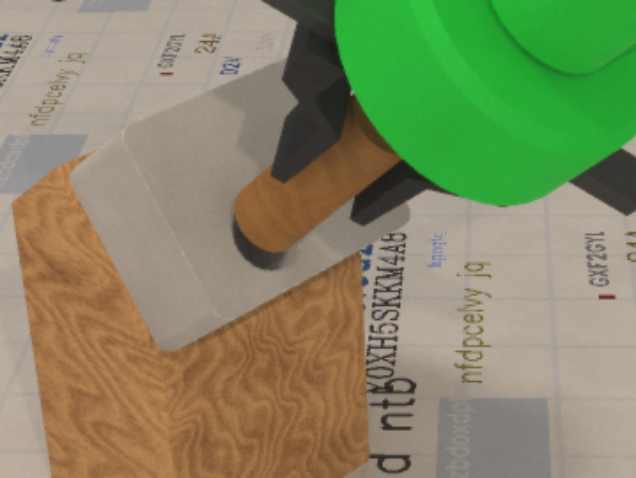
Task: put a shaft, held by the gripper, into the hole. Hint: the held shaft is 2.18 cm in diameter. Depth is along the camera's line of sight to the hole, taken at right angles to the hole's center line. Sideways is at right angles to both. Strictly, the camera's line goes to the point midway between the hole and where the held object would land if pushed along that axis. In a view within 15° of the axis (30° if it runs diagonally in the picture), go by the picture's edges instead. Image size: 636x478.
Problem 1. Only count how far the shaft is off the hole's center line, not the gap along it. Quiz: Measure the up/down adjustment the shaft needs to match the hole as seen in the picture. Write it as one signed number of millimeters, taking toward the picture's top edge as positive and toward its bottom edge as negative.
-4.0 mm
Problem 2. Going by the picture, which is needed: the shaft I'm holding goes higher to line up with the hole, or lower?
lower
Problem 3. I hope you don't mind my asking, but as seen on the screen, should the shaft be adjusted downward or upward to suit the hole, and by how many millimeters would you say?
Downward, 4.0 mm
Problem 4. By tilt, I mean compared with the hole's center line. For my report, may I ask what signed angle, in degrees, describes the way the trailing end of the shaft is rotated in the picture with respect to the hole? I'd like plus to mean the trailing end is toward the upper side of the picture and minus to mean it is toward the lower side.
+6°
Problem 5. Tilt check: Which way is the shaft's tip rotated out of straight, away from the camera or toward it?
The tip is rotated 8° toward the camera.
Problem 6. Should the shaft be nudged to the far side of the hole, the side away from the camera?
Yes
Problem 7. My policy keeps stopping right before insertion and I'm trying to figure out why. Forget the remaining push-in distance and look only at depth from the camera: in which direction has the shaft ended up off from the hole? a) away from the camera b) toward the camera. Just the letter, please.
b
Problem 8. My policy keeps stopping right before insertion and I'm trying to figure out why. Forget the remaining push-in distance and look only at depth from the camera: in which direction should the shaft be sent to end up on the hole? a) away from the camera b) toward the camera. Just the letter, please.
a
